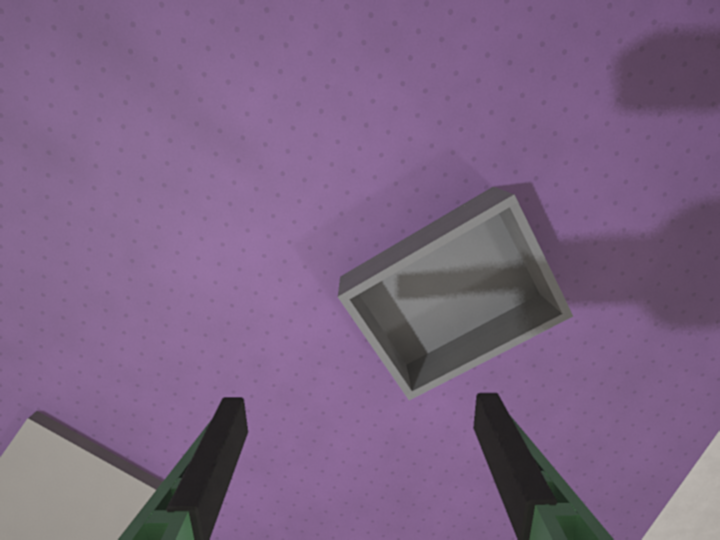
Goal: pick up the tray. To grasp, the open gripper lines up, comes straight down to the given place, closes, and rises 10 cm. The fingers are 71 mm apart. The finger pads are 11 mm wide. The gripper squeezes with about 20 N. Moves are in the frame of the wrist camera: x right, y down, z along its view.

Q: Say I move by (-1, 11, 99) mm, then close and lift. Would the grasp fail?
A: Yes.

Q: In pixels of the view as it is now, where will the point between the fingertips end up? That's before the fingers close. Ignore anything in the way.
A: (357, 369)

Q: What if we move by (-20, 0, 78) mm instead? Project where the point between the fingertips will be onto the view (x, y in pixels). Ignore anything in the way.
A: (321, 357)

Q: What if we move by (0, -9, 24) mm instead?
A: (360, 365)
